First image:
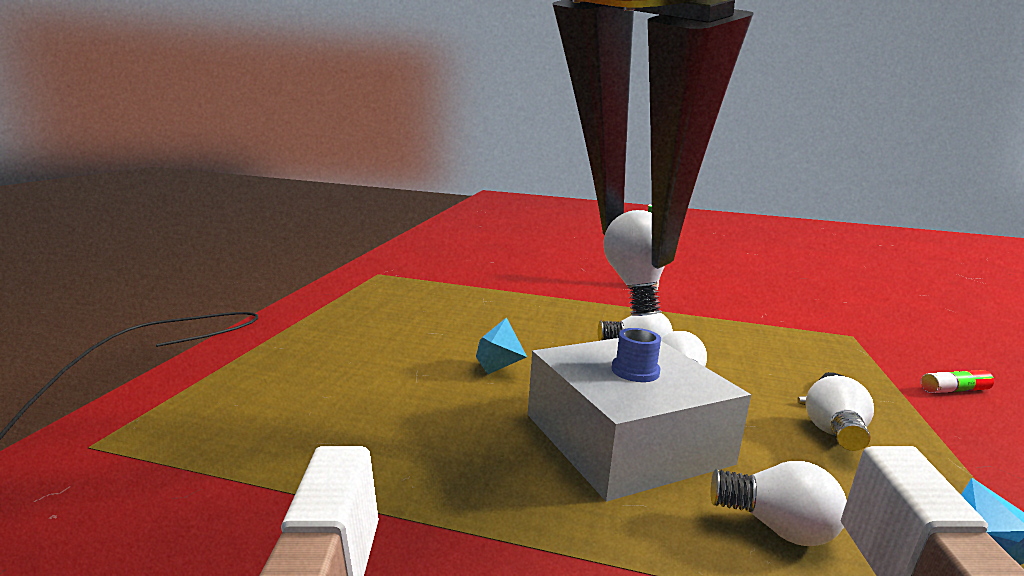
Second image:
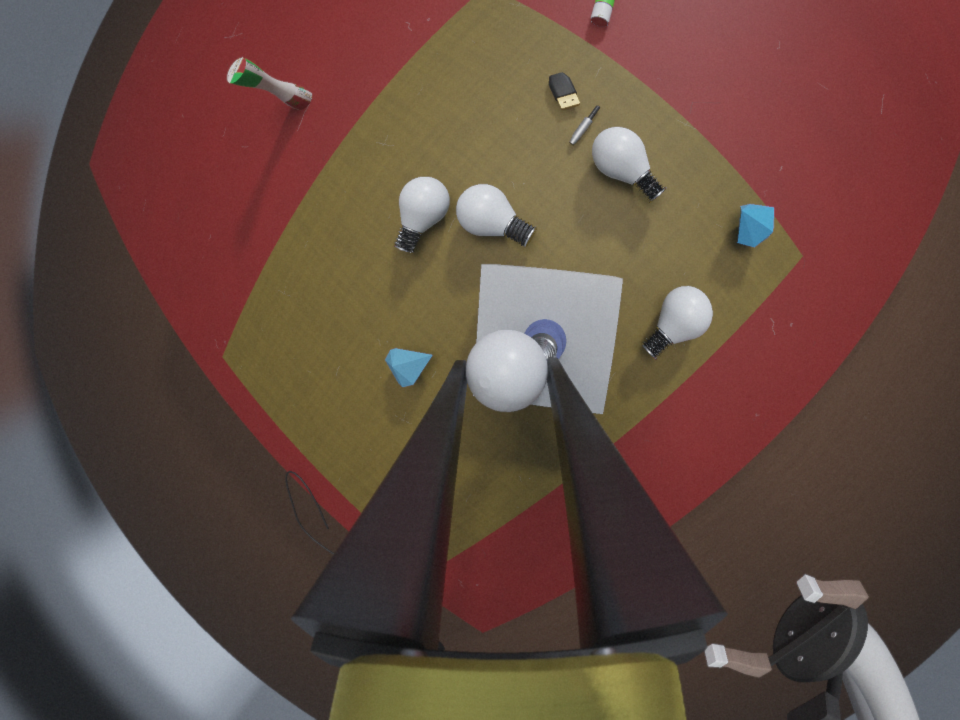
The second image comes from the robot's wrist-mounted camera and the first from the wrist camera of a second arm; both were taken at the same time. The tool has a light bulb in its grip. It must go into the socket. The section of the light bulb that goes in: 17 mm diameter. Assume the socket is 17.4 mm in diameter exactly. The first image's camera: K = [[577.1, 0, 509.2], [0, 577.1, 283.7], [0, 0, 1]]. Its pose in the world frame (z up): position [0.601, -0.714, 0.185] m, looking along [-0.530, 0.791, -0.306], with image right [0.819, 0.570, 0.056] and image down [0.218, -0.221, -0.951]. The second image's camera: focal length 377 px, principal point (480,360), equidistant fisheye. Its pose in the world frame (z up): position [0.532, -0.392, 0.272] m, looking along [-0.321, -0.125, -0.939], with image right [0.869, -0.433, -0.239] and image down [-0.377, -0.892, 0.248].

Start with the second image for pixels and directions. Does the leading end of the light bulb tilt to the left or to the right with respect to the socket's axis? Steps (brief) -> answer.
Leading end at (542,352)
50 mm back along its center line: (492,377)
If it were straight, that would be at (532,380)
The difference has a component of 41.2 px to the left
At about 2.42 px/mm, that's 41.2 / 2.42 = 17.0 mm
Its rear end leans asin(17.0 / 50) = 20° that way, so its leading end points to the right
Answer: Right
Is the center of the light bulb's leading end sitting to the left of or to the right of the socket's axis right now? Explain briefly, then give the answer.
Leading end at (542,352), socket at (542,348)
Gap along the axis ≈ 13.2 mm
Pushed straight in, it lands at (544,347)
Its miss has a component of 2.6 px to the right
Scale that way ≈ 1.77 px/mm
Offset = 2.6 / 1.77 = 1.5 mm
Answer: Right
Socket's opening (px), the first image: (640,335)
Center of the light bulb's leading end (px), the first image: (646,314)
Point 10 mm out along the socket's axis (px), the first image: (642,318)
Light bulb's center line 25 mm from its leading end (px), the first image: (640,268)
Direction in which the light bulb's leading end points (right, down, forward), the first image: [0.13, 0.99, 0.01]
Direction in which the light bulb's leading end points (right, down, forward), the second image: [0.56, -0.23, 0.80]
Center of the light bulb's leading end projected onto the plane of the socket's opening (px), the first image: (642,336)
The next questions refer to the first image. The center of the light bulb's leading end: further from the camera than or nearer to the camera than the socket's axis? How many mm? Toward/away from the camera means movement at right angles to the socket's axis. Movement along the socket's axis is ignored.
0.6 mm nearer
